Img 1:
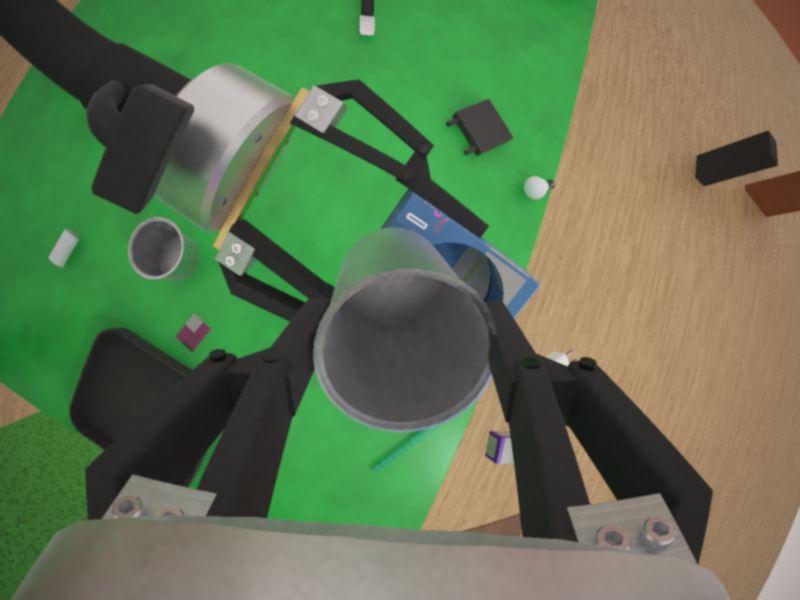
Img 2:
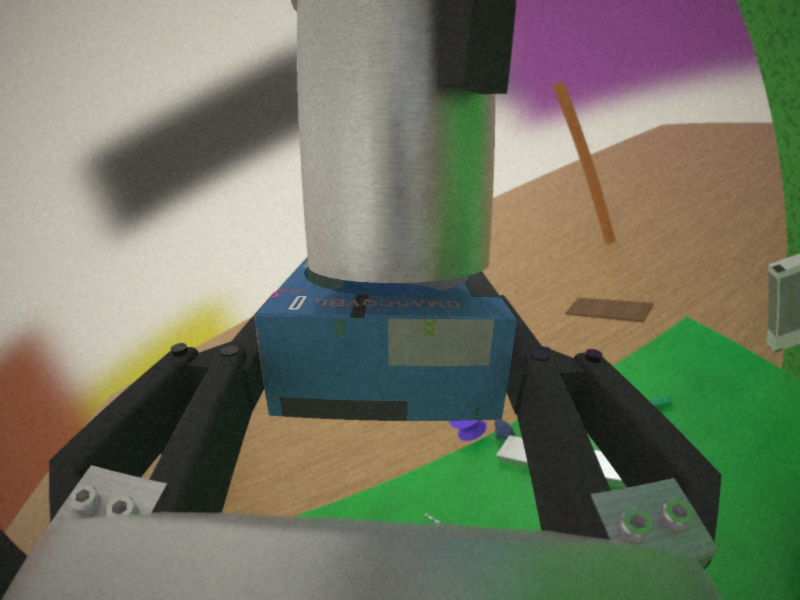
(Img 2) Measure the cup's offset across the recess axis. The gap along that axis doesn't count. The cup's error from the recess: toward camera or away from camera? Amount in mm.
Toward camera, 30 mm.
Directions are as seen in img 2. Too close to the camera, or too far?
Too close.
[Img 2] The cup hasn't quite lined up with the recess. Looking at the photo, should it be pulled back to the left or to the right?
It should be pulled back to the left.
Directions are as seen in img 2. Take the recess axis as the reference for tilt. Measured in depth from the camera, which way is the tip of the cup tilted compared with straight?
Toward the camera
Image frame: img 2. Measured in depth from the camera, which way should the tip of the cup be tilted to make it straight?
Away from the camera
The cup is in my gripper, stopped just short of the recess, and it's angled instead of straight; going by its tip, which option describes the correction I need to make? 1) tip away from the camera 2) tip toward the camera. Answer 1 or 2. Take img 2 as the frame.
1
